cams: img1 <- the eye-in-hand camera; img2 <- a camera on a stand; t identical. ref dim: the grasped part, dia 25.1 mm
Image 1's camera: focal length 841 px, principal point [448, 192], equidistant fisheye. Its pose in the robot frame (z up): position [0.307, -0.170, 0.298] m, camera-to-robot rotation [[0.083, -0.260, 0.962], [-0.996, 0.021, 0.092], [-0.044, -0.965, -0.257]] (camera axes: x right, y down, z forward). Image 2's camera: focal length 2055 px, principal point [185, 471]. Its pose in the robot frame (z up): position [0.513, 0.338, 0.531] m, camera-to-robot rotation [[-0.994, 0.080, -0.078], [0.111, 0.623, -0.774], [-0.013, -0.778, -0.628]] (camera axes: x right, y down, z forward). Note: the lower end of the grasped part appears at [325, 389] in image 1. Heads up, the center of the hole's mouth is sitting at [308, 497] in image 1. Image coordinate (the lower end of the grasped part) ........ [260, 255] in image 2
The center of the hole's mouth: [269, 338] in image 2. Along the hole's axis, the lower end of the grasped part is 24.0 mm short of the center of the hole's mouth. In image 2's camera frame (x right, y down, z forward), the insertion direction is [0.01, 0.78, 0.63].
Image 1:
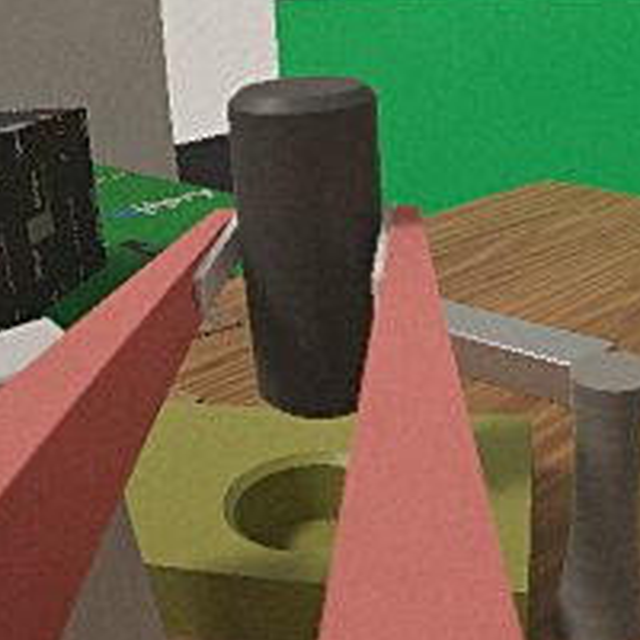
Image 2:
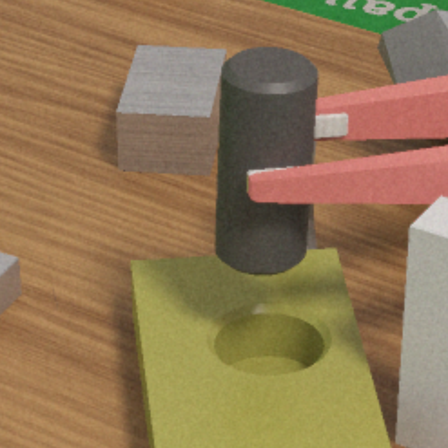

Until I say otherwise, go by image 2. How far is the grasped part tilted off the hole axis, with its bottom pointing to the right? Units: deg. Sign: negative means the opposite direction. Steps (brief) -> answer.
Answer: Bottom at [260, 255]
50 mm back along its center line: [268, 89]
If it were straight, that would be at [262, 92]
The difference has a component of 6.7 px to the right
At about 3.87 px/mm, that's 6.7 / 3.87 = 1.7 mm
Its rear end leans asin(1.7 / 50) = 2° that way, so its bottom points to the left
Answer: -2
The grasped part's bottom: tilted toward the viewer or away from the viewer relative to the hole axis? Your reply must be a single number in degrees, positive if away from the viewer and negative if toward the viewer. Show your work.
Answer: Bottom at [260, 255]
50 mm back along its center line: [268, 89]
If it were straight, that would be at [262, 92]
The difference has a component of 2.8 px away from the viewer
At about 1.86 px/mm, that's 2.8 / 1.86 = 1.5 mm
Its rear end leans asin(1.5 / 50) = 2° that way, so its bottom points toward the viewer
Answer: -2
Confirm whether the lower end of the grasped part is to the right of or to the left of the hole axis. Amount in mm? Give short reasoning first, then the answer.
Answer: Bottom at [260, 255], hole at [269, 338]
Gap along the axis ≈ 24.0 mm
Pushed straight in, it lands at [259, 327]
Its miss has a component of 10.0 px to the left
Scale that way ≈ 3.58 px/mm
Offset = 10.0 / 3.58 = 2.8 mm
Answer: 2.8 mm left
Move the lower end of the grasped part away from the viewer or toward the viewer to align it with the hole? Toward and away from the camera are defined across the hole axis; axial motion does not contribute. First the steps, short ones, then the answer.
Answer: Image 2: bottom at [260, 255], hole at [269, 338]
Image 1: bottom at [325, 389], hole at [308, 497]
Let g be the gap along the axis, d the offset away from image 2's camera, and s the offset to the right in image 2
s ≈ -2.8 mm
In image 2 it looks 22.7 mm out along the axis: 0.82 g + 0.58 d = 22.7
In image 1 it looks 6.1 mm across the axis (right is positive): 0.9 d - 0.45 s = 6.1
Solving: g = 23.9 mm, d = 5.4 mm
Answer: toward
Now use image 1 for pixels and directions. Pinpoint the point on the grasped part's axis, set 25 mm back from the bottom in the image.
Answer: [314, 266]
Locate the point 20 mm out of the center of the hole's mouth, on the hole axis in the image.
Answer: [295, 412]
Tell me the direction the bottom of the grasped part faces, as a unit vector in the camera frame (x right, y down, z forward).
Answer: [0.02, 0.95, 0.30]
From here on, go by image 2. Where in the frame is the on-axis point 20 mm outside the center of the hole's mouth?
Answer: [270, 278]
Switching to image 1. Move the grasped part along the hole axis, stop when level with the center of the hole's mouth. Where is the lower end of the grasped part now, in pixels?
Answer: [338, 493]
